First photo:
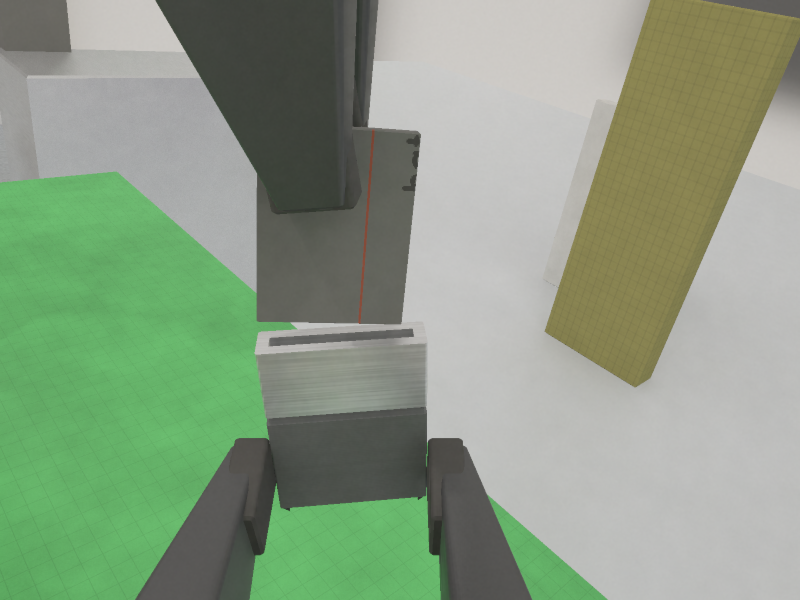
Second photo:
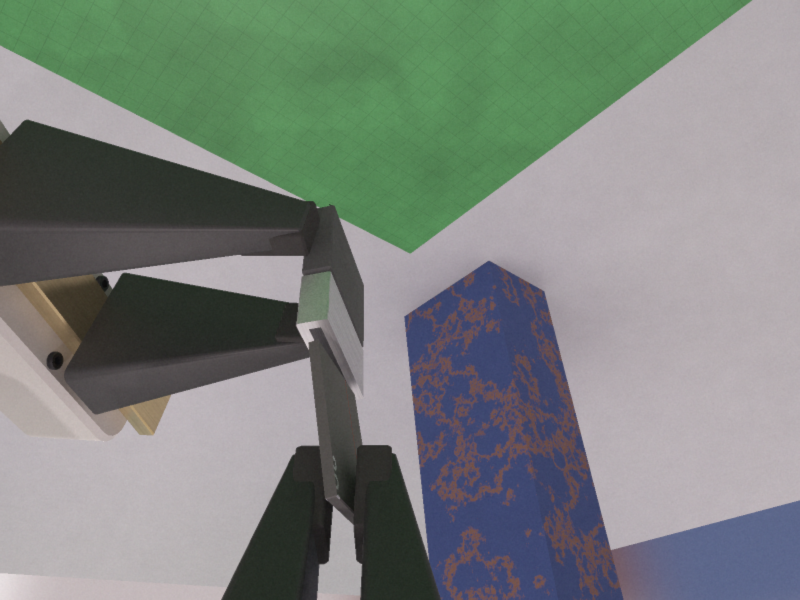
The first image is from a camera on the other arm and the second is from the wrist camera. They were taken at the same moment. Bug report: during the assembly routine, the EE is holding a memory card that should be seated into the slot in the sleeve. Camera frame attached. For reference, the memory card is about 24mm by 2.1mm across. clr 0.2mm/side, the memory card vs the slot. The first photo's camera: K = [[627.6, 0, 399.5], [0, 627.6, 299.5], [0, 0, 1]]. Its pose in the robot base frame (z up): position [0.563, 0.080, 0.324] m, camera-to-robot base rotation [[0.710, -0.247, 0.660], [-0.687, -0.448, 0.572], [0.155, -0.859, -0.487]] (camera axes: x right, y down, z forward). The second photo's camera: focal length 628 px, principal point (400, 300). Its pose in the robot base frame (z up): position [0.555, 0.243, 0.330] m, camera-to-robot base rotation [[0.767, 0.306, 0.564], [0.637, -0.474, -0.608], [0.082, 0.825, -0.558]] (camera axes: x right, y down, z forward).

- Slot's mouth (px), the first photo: (341, 337)
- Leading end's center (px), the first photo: (330, 320)
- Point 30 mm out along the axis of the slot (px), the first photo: (328, 166)
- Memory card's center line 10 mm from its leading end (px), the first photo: (333, 265)
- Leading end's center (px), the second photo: (333, 369)
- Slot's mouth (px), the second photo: (332, 364)
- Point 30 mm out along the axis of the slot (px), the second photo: (325, 494)
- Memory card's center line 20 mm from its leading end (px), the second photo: (344, 457)
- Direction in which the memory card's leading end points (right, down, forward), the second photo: [-0.18, -0.77, 0.61]
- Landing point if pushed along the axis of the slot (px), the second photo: (333, 358)
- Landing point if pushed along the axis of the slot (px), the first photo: (331, 335)

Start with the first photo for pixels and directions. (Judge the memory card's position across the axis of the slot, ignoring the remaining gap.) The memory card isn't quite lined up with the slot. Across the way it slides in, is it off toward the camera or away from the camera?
away

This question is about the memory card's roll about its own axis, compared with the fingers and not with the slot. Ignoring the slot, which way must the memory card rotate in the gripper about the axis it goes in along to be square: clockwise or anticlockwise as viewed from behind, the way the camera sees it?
clockwise

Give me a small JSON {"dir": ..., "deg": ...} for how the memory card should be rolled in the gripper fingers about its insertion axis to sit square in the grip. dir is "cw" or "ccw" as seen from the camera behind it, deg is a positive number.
{"dir": "cw", "deg": 14}

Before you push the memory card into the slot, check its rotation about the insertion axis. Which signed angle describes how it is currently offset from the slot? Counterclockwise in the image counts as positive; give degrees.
+3°

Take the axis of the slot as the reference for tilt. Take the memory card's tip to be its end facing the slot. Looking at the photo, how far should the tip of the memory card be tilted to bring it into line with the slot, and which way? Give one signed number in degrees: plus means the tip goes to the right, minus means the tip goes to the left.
7°

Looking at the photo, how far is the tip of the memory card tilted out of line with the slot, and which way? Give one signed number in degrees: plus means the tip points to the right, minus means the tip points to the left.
-7°

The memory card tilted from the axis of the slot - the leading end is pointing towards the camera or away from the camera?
Towards

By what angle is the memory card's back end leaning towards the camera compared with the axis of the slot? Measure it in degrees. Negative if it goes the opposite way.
-7
